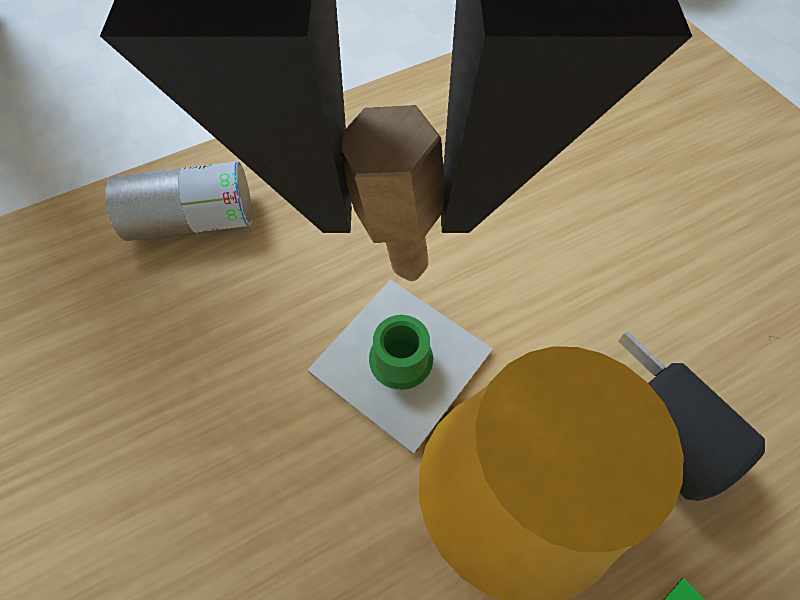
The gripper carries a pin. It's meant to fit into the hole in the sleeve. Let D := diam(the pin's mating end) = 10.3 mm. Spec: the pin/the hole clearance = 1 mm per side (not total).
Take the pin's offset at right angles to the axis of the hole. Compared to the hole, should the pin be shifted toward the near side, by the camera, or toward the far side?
Toward the near side, 4.4 mm.
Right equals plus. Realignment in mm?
-2.5 mm
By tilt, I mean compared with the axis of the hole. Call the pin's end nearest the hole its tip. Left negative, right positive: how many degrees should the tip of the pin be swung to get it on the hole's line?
-7°
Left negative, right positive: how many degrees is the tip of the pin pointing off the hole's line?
7°
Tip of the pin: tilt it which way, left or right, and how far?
7° to the left
